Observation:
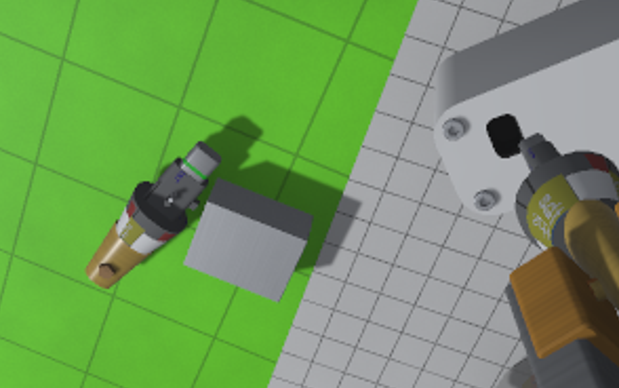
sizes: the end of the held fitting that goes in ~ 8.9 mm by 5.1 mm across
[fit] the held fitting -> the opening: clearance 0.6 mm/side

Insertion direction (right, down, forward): [0.21, -0.53, 0.82]
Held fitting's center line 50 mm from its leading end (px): (615, 266)
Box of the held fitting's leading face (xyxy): [517, 131, 555, 175]
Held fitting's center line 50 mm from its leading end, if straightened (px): (562, 282)

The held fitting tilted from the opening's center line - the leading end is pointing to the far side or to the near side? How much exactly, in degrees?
Far side, 1 degree
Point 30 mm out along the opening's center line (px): (514, 193)

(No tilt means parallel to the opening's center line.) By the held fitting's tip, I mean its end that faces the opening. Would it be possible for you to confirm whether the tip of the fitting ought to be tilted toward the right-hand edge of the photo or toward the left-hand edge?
It ought to be tilted toward the right-hand edge.

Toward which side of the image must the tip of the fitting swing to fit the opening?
Right

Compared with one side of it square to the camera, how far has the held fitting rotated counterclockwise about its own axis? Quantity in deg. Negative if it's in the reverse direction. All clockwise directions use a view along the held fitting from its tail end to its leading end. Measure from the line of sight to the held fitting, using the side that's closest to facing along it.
-9
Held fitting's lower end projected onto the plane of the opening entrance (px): (525, 99)
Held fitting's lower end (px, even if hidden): (536, 153)

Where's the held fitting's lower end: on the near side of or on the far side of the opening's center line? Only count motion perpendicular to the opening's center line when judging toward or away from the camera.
Near side
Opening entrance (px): (506, 136)
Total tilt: 10 degrees
